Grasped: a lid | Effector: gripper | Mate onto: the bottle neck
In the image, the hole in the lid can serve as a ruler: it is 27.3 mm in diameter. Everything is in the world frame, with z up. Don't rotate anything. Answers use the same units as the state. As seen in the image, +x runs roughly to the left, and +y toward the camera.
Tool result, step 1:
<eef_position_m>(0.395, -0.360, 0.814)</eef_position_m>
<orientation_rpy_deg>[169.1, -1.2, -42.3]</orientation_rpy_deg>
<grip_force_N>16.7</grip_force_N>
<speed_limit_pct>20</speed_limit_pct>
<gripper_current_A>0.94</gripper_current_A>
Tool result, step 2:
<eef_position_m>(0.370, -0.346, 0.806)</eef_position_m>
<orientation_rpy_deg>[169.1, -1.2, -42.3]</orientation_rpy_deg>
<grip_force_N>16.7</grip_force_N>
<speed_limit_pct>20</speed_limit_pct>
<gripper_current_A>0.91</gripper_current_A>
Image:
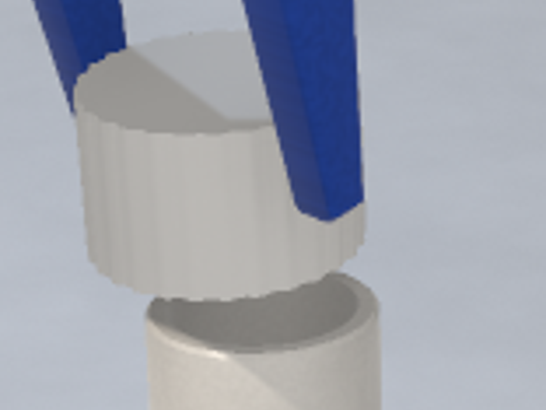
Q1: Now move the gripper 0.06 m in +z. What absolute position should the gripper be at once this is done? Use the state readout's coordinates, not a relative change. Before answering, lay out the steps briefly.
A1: Now at (0.370, -0.346, 0.806)
Move by (0.000, 0.000, 0.060)
x: 0.370 + 0.000 = 0.370
y: -0.346 + 0.000 = -0.346
z: 0.806 + 0.060 = 0.866
Final answer: (0.370, -0.346, 0.866)
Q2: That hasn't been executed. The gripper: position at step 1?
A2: (0.395, -0.360, 0.814)
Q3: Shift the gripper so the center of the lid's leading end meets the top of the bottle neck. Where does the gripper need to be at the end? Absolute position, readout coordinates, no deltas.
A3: (0.366, -0.342, 0.800)
